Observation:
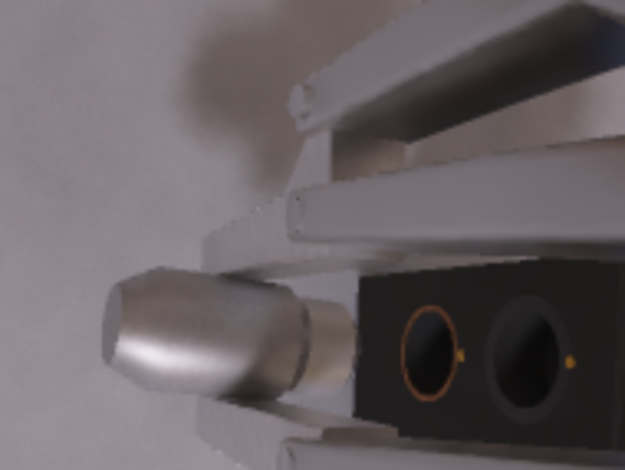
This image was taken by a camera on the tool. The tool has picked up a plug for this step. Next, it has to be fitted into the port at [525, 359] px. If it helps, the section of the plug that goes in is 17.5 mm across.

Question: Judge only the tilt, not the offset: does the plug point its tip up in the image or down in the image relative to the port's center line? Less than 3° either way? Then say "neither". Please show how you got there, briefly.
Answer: Tip at [342, 350]
30 mm back along its center line: [189, 332]
If it were straight, that would be at [187, 345]
The difference has a component of 13.0 px up in the image
At about 5.89 px/mm, that's 13.0 / 5.89 = 2.2 mm
Its rear end leans asin(2.2 / 30) = 4° that way, so its tip points down in the image
So: down

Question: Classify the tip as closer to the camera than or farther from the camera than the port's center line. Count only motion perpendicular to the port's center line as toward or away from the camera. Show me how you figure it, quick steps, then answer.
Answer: Tip at [342, 350], port at [525, 359]
Gap along the axis ≈ 28.7 mm
Pushed straight in, it lands at [463, 355]
Its miss has a component of 61.3 px farther from the camera
Scale that way ≈ 3.3 px/mm
Offset = 61.3 / 3.3 = 18.6 mm
So: farther
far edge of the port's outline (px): [494, 358]
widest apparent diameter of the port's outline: 98 px
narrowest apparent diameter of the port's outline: 65 px
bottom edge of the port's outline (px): [523, 408]
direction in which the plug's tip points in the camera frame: [0.92, 0.08, 0.38]
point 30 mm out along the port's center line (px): [391, 353]
